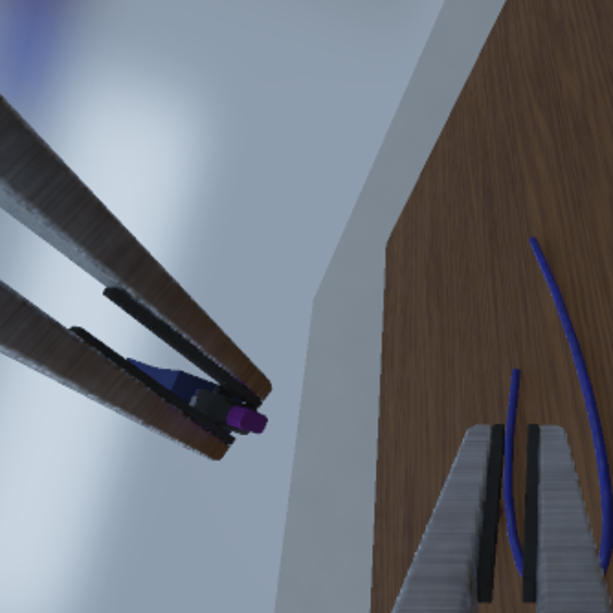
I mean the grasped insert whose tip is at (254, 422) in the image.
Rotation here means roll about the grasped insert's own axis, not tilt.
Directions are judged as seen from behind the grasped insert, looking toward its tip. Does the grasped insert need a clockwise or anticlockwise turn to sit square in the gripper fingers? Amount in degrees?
Anticlockwise, 16 degrees
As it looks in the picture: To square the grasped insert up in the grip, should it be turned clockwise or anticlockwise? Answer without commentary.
Clockwise
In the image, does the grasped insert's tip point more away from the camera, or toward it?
Toward
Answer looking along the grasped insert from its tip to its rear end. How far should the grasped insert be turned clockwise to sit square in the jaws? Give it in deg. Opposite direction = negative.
+16
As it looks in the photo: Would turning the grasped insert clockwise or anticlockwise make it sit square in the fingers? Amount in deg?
Clockwise, 16 degrees
